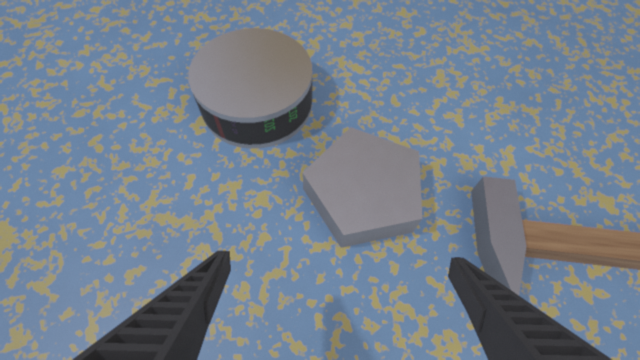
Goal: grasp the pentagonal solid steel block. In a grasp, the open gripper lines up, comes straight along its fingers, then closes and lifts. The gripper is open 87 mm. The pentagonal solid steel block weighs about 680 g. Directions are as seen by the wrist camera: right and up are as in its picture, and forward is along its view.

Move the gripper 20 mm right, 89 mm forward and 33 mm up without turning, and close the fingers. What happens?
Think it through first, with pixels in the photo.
Open fingertips: [296, 177] and [432, 181]
Their height above the table: 16 mm
Way in: clear.
The fingers overlap it by 15 mm from their tips.
Width at the pads: 73 mm
Once gripped, the pads press on it head-on.
Weight: about 680 g
Center of mass: [365, 186]
The pads can hold that.
Answer: It's held firmly, and lifts cleanly.
